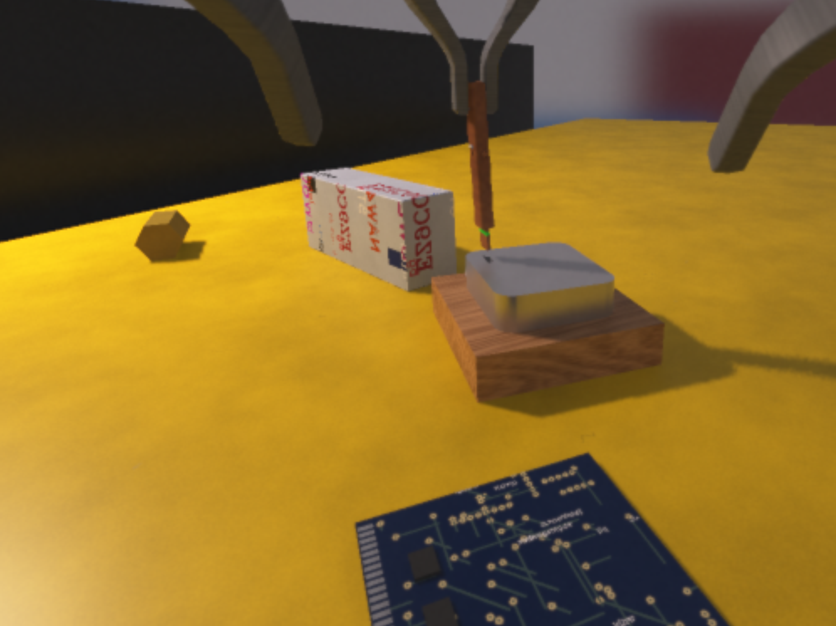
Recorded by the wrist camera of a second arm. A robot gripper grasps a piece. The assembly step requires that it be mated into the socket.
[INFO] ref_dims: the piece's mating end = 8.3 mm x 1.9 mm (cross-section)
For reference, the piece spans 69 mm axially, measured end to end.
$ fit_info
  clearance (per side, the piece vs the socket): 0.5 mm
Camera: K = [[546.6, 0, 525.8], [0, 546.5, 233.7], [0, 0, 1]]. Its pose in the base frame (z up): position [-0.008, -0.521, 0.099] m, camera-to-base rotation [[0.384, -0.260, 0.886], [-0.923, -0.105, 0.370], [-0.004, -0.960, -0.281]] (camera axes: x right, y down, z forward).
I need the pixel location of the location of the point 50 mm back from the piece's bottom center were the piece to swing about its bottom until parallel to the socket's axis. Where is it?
(483, 129)
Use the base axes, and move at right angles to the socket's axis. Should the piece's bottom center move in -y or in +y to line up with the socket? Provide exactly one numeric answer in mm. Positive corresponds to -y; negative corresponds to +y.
1.8
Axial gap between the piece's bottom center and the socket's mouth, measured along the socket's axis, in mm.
4.4 mm
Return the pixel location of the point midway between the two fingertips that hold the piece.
(475, 114)
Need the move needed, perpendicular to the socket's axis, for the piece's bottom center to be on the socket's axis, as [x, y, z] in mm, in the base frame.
[-1.6, -1.8, 0.0]
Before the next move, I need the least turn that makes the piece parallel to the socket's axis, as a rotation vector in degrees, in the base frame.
[2, 2, 0]
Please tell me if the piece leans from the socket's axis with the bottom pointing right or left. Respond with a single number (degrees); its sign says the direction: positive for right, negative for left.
3
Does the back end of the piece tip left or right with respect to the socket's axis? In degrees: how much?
Left, 3°
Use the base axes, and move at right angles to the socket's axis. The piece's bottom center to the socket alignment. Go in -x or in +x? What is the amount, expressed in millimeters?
-x, 1.6 mm
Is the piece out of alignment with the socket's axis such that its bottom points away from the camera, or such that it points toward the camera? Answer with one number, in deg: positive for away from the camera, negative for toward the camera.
1
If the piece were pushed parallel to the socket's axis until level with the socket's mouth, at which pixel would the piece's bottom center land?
(486, 257)
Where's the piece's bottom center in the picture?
(486, 248)
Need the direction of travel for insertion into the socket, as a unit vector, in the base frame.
[0.00, 0.00, -1.00]
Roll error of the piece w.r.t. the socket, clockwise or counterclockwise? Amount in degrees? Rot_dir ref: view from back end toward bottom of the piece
Hard to tell from this view: somewhere between 25° clockwise and 16° counterclockwise. A closer look or another angle would help.
